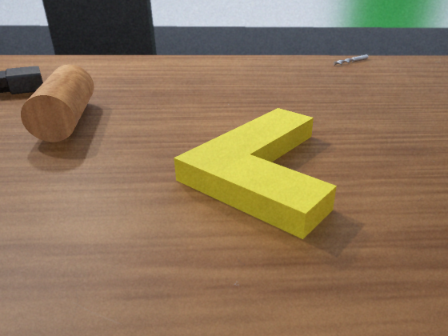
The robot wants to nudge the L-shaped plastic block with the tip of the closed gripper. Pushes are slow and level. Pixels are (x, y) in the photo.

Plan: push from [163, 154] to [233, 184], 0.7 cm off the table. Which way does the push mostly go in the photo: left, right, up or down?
right

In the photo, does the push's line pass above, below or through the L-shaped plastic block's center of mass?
Below it

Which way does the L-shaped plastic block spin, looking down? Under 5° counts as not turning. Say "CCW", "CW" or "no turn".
CCW
